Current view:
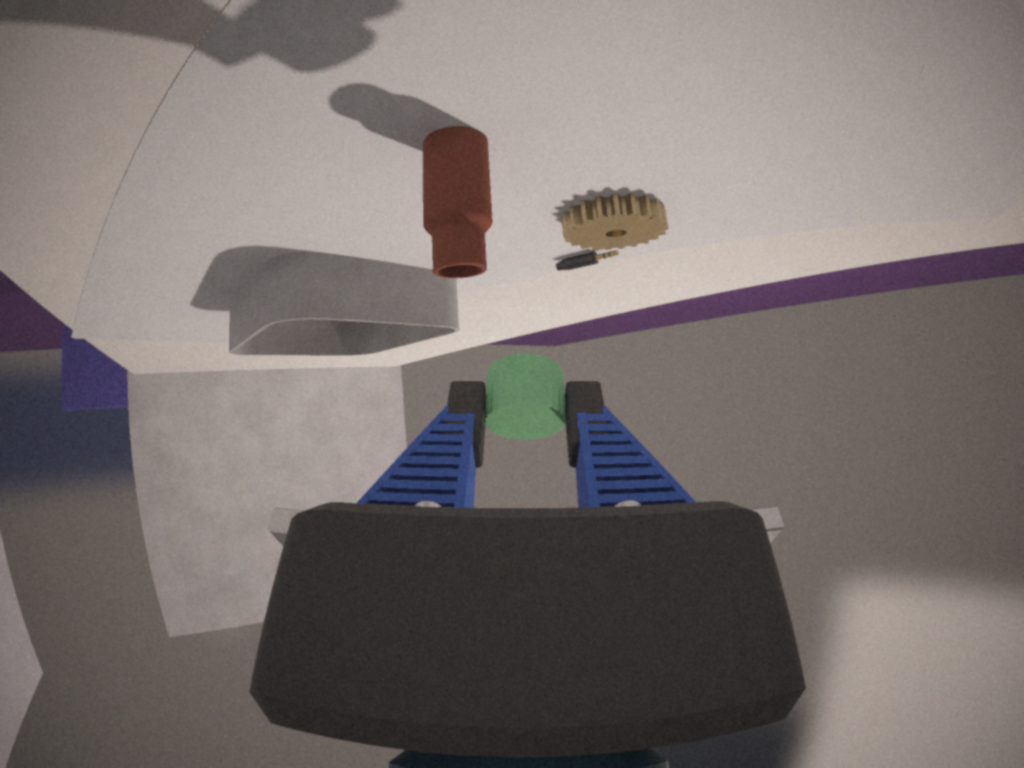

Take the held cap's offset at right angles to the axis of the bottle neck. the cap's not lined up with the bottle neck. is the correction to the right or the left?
to the left

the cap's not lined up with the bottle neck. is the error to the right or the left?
to the right

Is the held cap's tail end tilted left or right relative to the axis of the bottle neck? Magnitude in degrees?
left, 5°

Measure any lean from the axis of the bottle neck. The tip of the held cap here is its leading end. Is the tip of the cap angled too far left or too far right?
Too far right

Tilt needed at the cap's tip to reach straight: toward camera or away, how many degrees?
Toward, 30°
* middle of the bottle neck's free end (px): [460, 271]
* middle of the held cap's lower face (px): [525, 375]
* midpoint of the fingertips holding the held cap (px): [525, 393]
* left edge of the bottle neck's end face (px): [432, 273]
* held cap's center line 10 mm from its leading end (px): [525, 406]
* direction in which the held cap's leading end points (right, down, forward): [0.00, -0.86, 0.52]

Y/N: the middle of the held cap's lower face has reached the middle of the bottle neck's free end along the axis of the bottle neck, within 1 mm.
no
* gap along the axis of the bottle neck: 31.1 mm
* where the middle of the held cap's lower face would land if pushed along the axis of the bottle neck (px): [517, 267]
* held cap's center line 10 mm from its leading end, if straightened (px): [527, 410]
